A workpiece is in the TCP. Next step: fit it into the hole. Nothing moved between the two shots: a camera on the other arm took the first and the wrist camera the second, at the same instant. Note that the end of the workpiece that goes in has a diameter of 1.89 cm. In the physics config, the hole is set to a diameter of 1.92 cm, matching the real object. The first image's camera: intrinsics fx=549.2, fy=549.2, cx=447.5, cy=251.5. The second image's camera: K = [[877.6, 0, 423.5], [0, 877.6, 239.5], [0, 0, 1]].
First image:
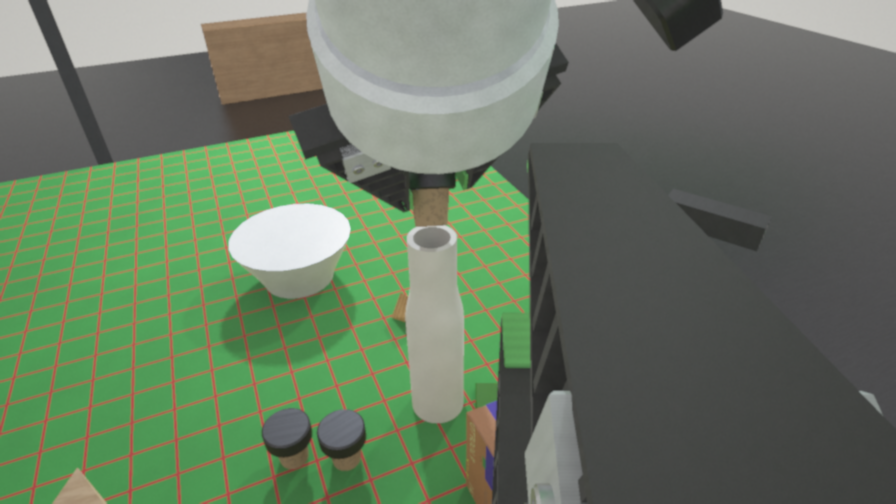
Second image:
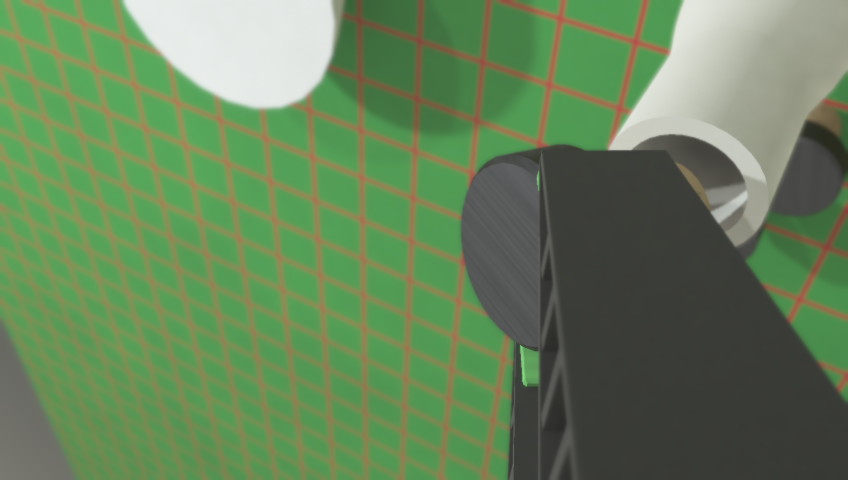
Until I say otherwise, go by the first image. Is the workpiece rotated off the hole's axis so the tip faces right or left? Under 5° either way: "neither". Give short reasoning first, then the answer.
Tip at (431, 226)
20 mm back along its center line: (429, 185)
If it were straight, that would be at (430, 190)
The difference has a component of 0.6 px left
At about 2.07 px/mm, that's 0.6 / 2.07 = 0.3 mm
Its rear end leans asin(0.3 / 20) = 1° that way, so its tip points right
=> neither
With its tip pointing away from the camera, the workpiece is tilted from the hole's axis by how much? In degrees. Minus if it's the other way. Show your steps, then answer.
If it were straight, the workpiece would be seen about 57° from end-on
It's seen about 88° from end-on
Its rear end leans 88 - 57 = 31° away from the camera, so its tip points towards the camera
=> -31
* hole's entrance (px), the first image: (431, 237)
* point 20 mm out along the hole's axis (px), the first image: (430, 203)
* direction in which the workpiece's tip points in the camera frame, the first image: [0.05, 1.00, 0.08]
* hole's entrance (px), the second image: (681, 188)
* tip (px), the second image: (667, 213)
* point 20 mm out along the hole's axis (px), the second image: (637, 271)
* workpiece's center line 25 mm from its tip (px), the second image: (535, 250)
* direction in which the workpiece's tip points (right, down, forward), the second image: [0.84, -0.21, 0.51]
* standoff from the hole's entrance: 6.7 mm
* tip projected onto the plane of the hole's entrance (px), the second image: (681, 187)
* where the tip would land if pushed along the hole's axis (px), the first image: (431, 237)
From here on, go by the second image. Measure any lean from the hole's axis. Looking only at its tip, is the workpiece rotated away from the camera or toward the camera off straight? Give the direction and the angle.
Away from the camera, 7°
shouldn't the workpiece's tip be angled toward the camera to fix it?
yes
